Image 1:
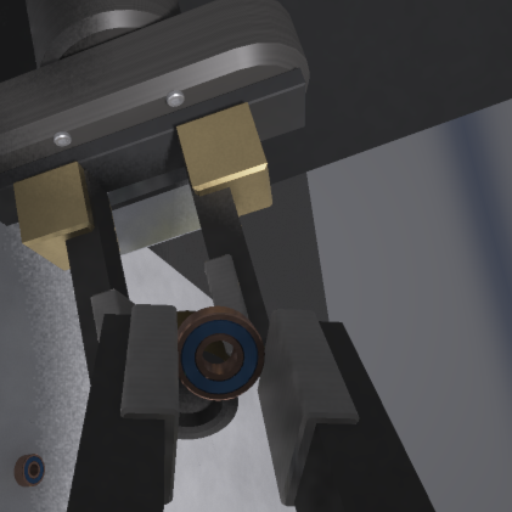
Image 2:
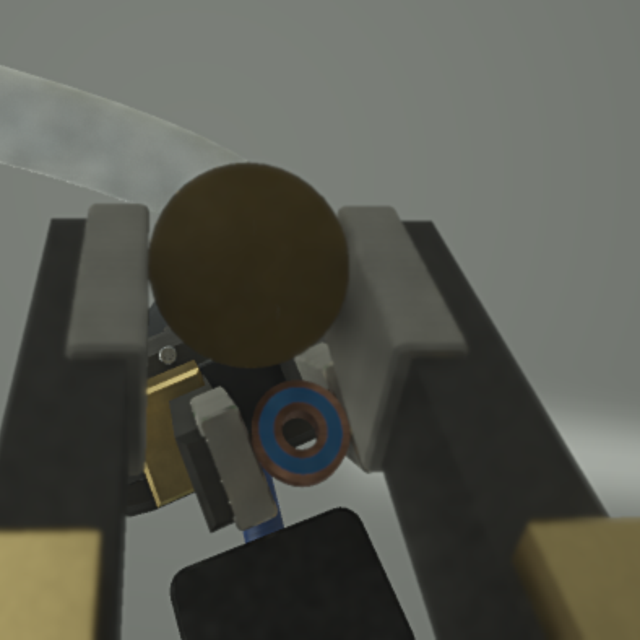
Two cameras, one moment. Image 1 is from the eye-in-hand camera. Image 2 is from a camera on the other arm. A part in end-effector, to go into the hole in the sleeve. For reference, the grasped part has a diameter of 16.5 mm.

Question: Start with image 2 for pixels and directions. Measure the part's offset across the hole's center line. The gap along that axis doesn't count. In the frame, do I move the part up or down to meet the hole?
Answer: up
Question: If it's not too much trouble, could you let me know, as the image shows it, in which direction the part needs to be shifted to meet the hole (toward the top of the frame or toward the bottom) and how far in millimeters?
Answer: Toward the top of the frame, 26.2 mm
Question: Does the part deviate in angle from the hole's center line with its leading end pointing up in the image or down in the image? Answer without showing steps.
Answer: up
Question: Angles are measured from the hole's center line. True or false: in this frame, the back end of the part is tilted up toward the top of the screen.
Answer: False
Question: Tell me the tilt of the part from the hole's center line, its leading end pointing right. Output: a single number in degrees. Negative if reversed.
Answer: -7
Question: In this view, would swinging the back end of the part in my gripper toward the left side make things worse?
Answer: No
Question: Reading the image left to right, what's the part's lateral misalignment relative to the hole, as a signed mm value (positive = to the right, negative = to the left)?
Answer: +13.6 mm
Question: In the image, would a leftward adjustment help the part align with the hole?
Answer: Yes
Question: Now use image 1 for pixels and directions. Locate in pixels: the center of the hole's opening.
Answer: x=189, y=406
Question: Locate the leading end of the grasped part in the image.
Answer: x=216, y=348
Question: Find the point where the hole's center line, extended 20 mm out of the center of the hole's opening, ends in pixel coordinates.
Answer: x=192, y=474
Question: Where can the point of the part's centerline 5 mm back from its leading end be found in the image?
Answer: x=219, y=355
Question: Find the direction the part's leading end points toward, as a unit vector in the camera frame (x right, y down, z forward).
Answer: [-0.03, -0.17, 0.98]
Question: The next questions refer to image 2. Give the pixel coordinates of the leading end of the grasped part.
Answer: x=300, y=429
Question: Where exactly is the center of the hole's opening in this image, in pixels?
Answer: x=227, y=269
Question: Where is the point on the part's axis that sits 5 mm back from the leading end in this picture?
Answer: x=298, y=435
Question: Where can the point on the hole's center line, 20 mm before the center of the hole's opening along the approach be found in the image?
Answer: x=216, y=273
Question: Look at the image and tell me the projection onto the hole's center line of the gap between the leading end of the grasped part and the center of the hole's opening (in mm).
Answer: 14.0
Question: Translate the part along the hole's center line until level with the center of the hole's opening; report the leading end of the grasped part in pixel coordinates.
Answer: x=320, y=447
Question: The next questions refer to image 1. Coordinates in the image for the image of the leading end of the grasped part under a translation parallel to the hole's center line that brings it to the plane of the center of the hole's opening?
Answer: x=211, y=307
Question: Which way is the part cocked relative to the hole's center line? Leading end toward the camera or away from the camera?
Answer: away
